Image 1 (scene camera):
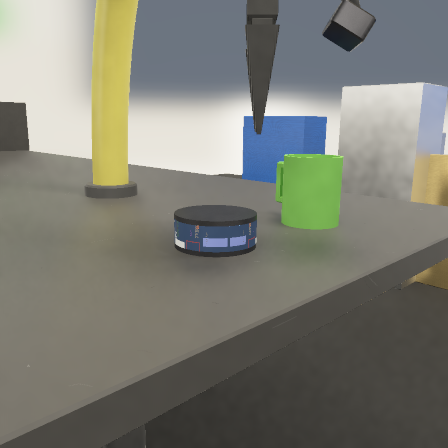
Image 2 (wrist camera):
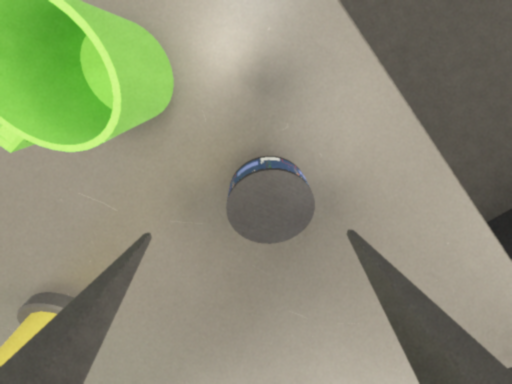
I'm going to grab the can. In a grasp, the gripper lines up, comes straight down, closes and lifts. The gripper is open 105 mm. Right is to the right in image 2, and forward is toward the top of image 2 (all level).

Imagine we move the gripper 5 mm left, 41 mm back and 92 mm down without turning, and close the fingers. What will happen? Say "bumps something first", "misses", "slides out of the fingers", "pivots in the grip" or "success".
bumps something first

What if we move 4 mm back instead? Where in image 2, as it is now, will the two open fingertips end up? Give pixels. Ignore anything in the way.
[153, 241] and [345, 238]

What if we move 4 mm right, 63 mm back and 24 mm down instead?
[188, 277] and [322, 274]

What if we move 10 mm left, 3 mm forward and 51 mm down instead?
[164, 185] and [307, 184]

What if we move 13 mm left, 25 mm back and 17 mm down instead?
[151, 247] and [310, 244]

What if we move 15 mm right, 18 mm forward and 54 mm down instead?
[196, 164] and [342, 163]

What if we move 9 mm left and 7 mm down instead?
[140, 227] and [326, 224]

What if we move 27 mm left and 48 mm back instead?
[127, 294] and [290, 290]

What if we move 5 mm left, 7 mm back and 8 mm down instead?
[151, 234] and [331, 231]
